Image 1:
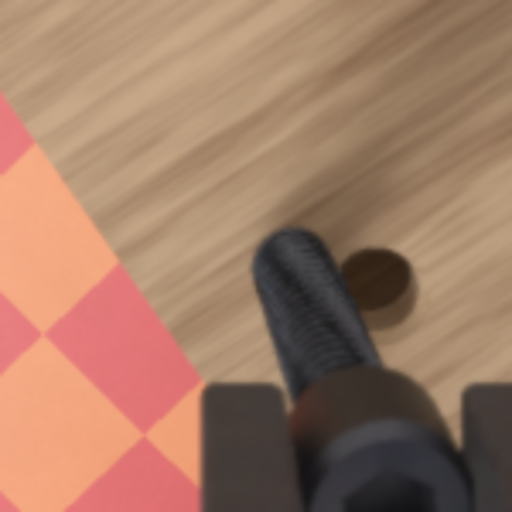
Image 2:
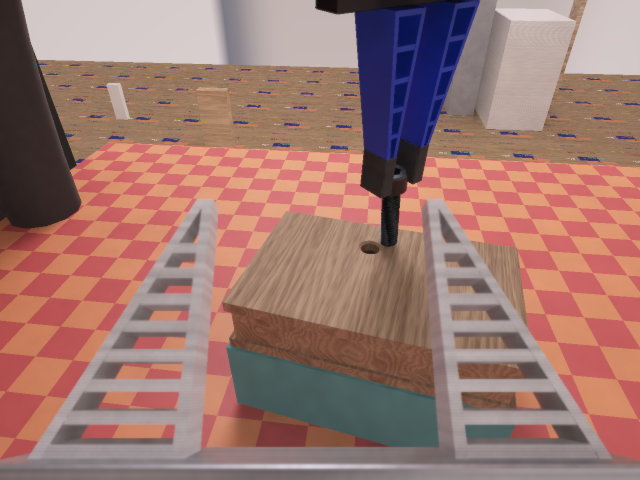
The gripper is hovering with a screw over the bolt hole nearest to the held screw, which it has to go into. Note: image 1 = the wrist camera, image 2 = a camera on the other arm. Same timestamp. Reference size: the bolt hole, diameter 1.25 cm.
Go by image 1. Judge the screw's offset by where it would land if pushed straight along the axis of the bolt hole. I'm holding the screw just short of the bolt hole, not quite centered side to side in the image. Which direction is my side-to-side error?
Leftward.
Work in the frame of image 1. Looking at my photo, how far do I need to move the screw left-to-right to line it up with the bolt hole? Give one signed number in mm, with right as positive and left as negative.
+10.9 mm
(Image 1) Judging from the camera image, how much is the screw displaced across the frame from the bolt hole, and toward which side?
10.9 mm toward the left
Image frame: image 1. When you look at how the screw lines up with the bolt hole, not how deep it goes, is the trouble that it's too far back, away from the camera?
No
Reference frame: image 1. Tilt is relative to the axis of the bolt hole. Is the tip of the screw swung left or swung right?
It's swung left.
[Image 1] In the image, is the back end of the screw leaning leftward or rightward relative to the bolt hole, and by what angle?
Rightward, 5°
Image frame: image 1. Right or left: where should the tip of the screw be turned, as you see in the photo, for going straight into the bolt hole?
right
